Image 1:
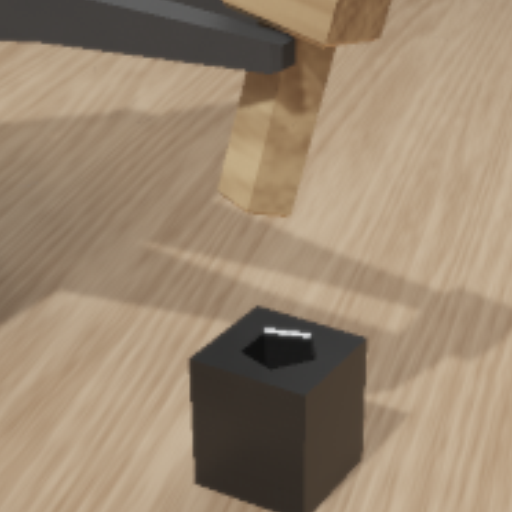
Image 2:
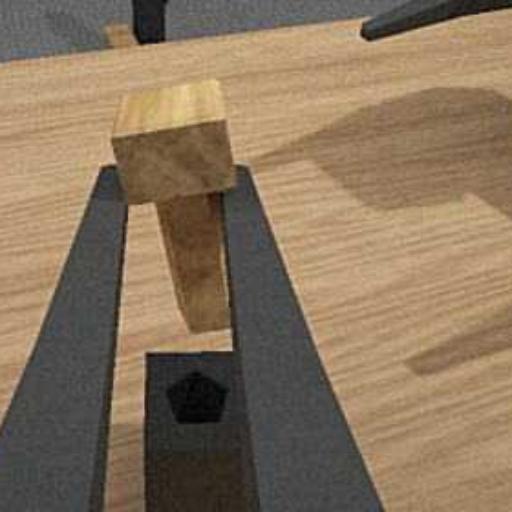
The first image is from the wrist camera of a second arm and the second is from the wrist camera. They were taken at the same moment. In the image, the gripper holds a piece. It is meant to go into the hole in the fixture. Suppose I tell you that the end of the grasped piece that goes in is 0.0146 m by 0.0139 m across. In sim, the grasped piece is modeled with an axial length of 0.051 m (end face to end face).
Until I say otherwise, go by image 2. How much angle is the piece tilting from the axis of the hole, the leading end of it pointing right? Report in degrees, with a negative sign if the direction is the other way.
11.5
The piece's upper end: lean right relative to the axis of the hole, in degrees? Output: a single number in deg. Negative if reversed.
-11.5
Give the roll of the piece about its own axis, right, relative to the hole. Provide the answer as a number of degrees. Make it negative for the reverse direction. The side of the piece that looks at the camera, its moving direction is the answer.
-1.0
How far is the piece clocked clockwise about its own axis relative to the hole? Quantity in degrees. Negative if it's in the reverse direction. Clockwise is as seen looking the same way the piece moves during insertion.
1.0
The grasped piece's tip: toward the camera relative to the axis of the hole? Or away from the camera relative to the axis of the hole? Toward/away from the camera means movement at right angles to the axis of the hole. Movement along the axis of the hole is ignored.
Toward
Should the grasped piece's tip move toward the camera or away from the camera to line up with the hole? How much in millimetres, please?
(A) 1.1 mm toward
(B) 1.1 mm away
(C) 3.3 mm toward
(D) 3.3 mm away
D
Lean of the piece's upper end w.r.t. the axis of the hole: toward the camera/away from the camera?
Away
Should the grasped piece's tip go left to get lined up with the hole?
Yes
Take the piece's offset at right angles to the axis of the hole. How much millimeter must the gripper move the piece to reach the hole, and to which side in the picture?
2.9 mm to the left
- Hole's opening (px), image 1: (280, 347)
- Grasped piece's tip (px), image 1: (256, 203)
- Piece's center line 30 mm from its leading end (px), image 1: (295, 50)
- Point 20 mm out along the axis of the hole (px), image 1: (279, 260)
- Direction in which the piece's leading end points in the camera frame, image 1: [-0.30, 0.85, 0.43]
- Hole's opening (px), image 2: (197, 397)
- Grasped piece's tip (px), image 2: (211, 314)
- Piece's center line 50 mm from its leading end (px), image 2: (168, 106)
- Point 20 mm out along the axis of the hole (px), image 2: (198, 340)
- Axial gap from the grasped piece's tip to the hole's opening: 32.3 mm
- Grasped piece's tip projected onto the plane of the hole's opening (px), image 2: (208, 410)
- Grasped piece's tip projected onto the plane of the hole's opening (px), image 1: (258, 348)
